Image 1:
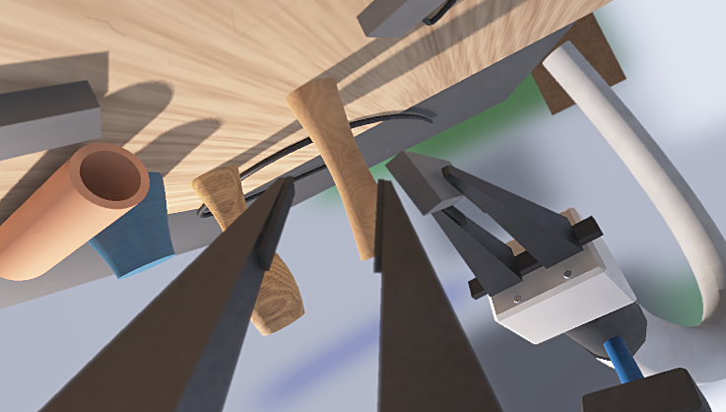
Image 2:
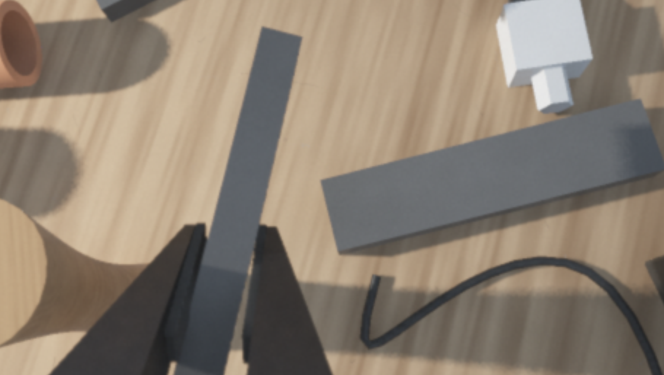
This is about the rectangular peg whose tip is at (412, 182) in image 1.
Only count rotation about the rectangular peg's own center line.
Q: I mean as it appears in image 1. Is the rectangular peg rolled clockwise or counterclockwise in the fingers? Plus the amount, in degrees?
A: 6 degrees counterclockwise

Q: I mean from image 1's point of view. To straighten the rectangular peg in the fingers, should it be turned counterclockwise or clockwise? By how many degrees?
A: 6 degrees clockwise

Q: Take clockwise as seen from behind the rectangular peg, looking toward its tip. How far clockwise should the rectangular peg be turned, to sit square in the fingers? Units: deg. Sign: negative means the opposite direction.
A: -6
